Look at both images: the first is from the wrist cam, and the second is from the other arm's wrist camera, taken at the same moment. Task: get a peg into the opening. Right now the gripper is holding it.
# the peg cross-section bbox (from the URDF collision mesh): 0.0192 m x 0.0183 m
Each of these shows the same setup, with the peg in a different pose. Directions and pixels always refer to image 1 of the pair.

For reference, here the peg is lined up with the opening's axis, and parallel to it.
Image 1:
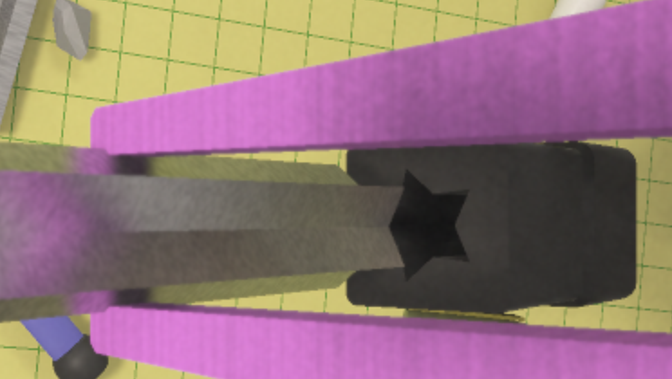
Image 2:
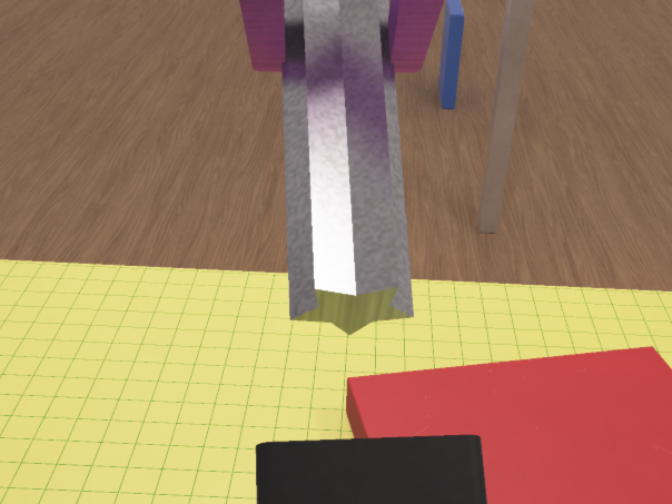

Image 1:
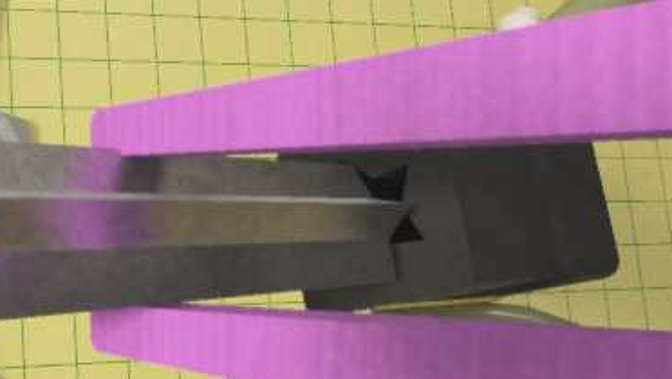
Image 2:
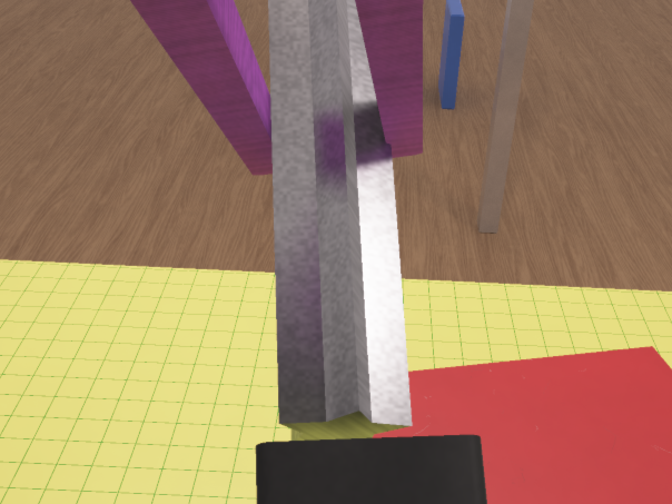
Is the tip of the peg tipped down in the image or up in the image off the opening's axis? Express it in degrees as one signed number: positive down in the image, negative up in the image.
0.0

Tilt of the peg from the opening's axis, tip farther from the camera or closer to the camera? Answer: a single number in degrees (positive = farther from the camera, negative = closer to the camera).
-0.2

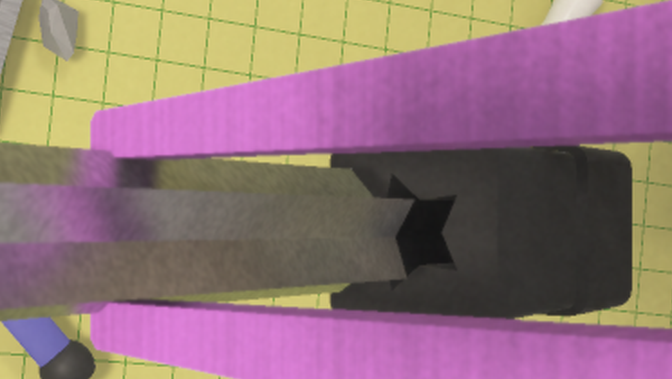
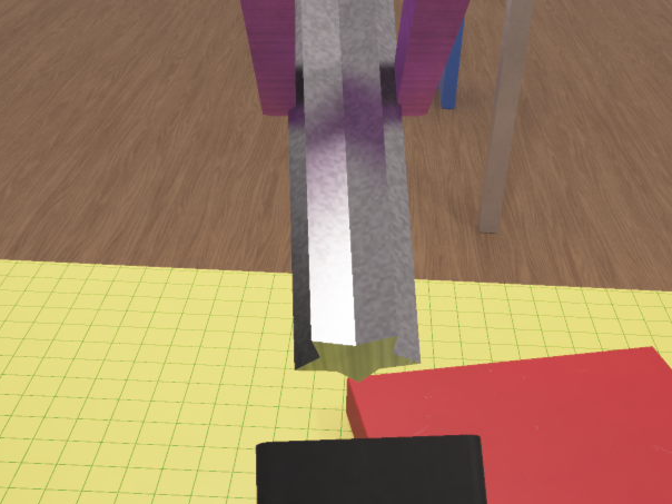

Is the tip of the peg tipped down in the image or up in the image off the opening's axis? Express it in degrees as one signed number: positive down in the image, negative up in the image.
0.5

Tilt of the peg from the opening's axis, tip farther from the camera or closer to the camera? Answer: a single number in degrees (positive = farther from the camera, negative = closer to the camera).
-1.4

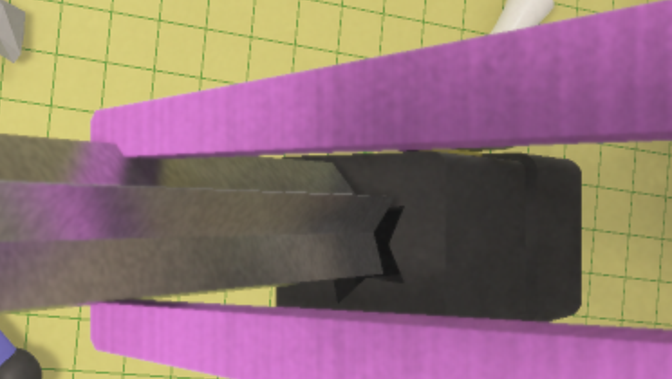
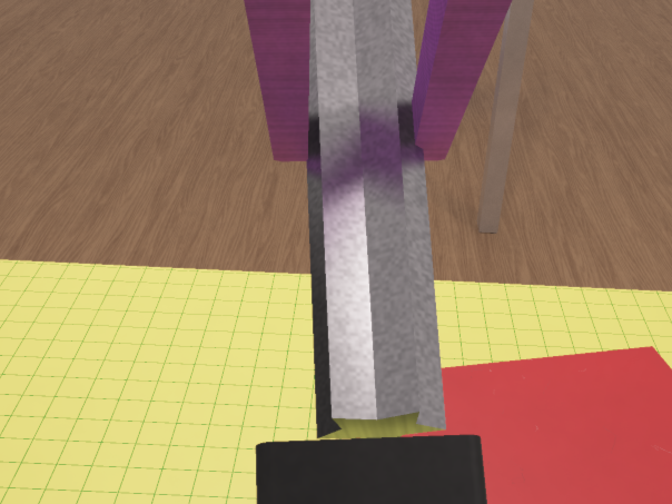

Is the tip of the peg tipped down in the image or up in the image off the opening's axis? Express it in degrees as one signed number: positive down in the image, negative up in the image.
0.1

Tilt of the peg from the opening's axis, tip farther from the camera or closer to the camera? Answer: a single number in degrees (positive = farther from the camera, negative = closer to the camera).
0.9

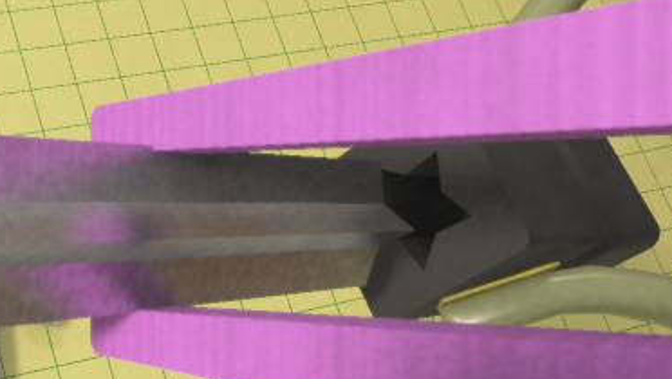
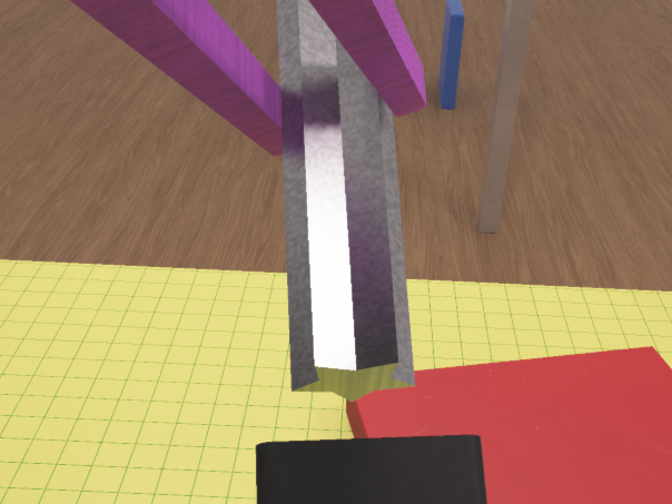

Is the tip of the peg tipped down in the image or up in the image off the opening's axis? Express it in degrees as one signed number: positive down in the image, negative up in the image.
-0.3

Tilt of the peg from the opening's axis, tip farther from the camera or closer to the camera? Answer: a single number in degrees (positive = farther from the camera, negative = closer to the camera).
0.2

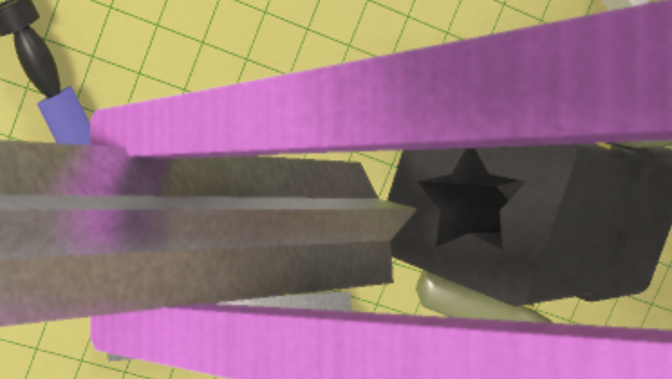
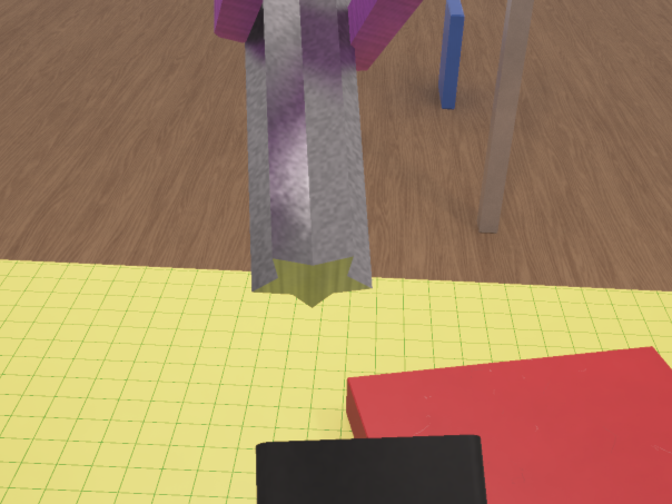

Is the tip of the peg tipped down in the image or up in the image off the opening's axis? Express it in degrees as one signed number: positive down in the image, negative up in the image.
-0.4

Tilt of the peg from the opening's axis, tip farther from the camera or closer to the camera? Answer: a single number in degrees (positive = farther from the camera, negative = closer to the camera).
-0.5
